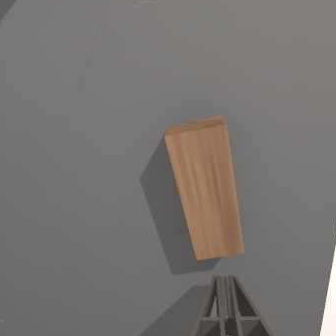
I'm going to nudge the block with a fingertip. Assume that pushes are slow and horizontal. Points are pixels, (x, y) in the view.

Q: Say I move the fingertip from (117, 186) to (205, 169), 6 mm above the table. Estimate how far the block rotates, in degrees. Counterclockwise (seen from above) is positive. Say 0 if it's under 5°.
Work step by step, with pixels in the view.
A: In the view, it goes mostly right.
The center of mass is at (208, 194).
The push's line passes above the center of mass.
Pushing right, above the center of mass, turns it clockwise.
Answer: -29
